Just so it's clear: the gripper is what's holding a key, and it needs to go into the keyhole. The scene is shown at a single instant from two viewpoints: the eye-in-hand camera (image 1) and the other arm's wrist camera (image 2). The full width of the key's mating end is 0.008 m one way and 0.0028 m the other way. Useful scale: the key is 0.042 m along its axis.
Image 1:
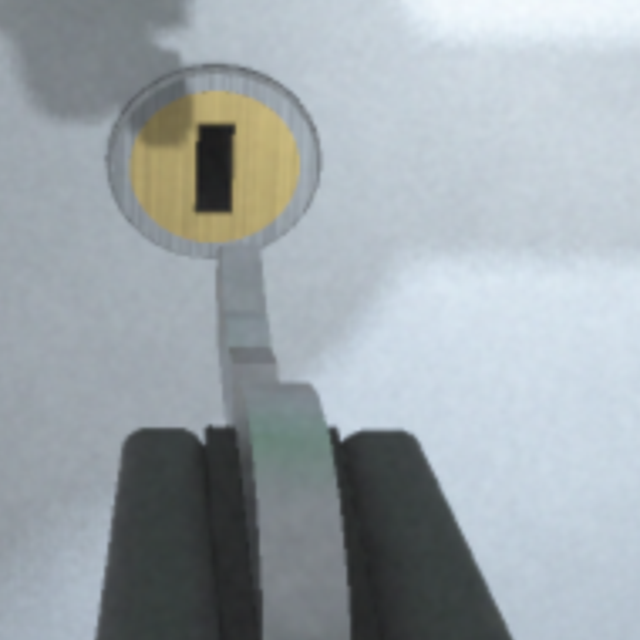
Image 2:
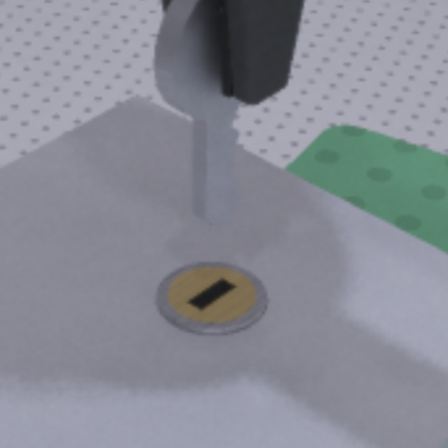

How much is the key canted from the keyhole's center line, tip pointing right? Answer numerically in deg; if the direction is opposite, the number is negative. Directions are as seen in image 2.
0
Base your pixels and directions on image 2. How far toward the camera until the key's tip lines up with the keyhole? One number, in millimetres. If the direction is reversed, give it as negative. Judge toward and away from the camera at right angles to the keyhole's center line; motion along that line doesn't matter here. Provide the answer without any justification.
-0.4
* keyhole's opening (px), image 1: x=214, y=168
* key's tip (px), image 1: x=235, y=267
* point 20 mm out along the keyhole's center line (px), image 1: x=230, y=312
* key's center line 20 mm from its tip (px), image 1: x=260, y=462
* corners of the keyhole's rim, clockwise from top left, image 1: x=196, y=122, x=235, y=122, x=231, y=213, x=194, y=212
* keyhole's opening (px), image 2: x=211, y=294
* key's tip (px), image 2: x=217, y=221
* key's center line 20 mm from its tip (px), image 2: x=218, y=108
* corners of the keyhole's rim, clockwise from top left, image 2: x=186, y=302, x=222, y=278, x=236, y=286, x=201, y=310
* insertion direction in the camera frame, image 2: [0.00, 0.77, 0.64]
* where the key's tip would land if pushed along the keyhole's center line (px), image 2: x=215, y=296
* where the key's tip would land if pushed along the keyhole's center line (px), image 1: x=223, y=167
